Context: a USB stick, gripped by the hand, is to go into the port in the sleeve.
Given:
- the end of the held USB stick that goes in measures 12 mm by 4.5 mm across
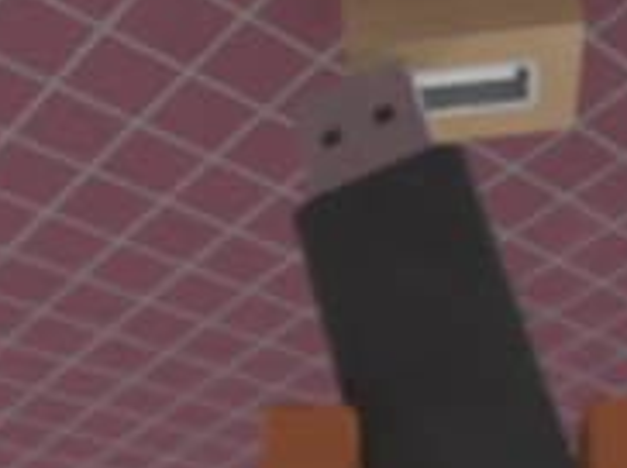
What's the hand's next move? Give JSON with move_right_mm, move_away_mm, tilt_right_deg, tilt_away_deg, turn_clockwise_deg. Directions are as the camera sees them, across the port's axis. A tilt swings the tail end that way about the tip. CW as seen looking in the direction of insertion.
{"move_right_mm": 11.0, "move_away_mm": 3.0, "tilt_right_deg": -9, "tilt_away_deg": 0, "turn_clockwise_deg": 15}

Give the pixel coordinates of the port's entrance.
(466, 90)

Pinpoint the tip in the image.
(351, 93)

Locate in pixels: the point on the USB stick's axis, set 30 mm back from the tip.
(435, 360)

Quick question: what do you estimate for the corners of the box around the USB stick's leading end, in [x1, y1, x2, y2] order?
[285, 52, 416, 132]

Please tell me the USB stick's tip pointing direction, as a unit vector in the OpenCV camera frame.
[-0.27, -0.89, 0.37]

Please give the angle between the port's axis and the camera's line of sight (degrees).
49 deg

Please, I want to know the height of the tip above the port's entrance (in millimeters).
1.3 mm

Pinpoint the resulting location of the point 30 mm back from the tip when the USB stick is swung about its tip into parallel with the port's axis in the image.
(381, 370)

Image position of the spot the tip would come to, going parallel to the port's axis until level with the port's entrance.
(350, 83)

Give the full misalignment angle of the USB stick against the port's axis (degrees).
9 deg
